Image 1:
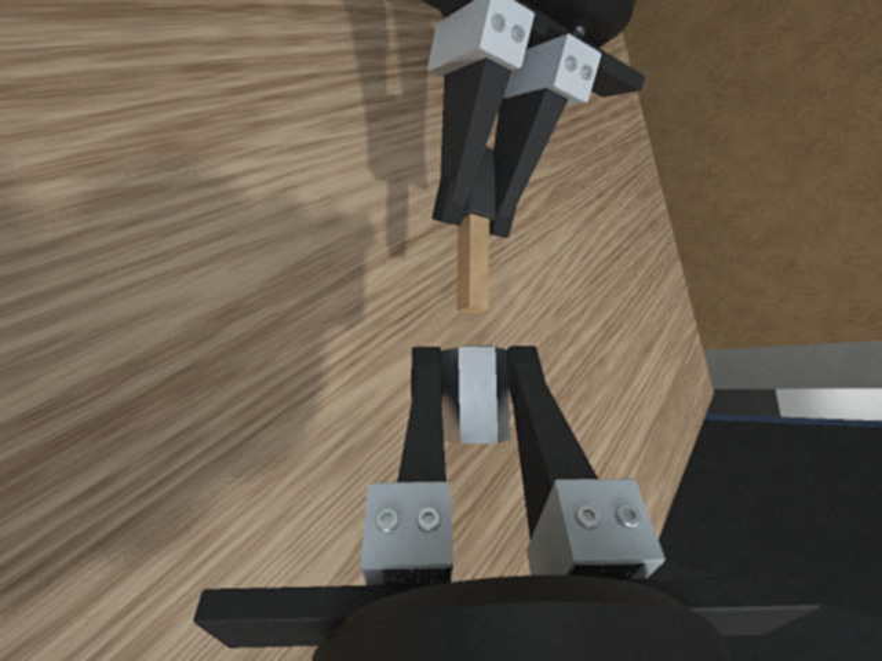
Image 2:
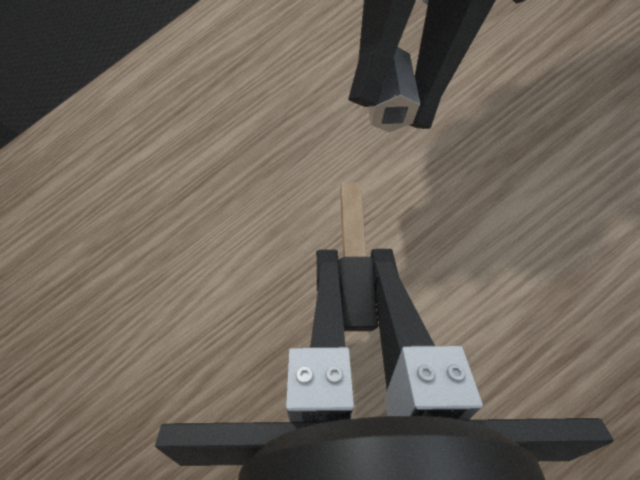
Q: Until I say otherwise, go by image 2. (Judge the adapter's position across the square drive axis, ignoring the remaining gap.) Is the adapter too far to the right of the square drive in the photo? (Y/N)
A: Y

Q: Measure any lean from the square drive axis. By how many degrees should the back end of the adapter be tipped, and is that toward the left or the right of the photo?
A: 2°, toward the right.

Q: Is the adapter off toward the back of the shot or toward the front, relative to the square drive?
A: Toward the front
